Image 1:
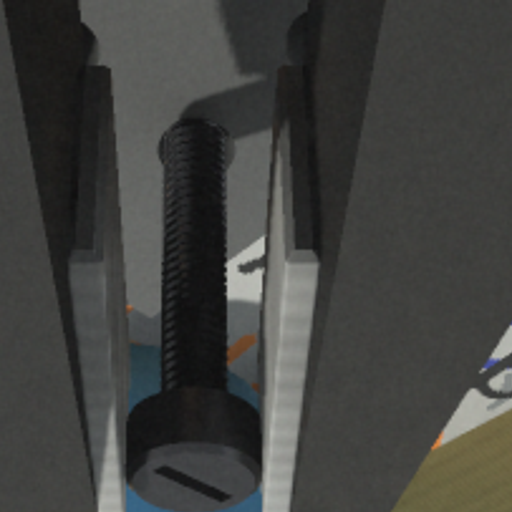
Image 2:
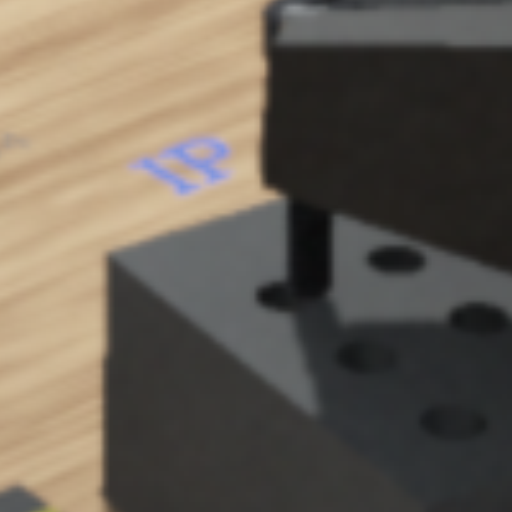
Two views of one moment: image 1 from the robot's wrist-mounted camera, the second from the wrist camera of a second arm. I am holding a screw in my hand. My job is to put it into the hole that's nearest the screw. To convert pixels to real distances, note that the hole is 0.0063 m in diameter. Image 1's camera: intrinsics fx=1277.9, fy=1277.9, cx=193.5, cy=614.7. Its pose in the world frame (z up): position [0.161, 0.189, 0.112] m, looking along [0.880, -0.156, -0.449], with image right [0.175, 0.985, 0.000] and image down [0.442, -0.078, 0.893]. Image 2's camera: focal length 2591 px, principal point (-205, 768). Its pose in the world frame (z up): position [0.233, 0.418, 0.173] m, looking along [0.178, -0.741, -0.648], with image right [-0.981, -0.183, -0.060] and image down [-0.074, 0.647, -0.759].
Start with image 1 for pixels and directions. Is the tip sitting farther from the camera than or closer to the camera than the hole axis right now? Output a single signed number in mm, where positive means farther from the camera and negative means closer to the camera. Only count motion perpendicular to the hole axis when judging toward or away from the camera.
-2

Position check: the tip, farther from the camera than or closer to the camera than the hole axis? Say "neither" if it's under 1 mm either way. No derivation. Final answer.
Closer

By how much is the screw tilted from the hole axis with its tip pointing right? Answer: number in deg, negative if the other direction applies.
0

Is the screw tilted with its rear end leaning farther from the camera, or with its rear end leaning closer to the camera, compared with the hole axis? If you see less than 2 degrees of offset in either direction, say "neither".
Farther

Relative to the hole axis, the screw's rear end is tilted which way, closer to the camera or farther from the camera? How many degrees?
3 degrees farther
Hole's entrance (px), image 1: (196, 150)
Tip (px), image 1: (194, 138)
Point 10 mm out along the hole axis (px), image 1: (196, 245)
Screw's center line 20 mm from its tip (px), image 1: (194, 352)
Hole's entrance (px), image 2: (285, 296)
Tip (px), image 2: (309, 288)
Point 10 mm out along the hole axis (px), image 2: (291, 210)
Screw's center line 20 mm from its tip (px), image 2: (310, 109)
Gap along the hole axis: 1 mm
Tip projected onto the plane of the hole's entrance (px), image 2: (308, 298)
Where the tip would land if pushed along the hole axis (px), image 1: (194, 127)

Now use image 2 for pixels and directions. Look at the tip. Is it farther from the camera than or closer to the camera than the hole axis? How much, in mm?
0 mm
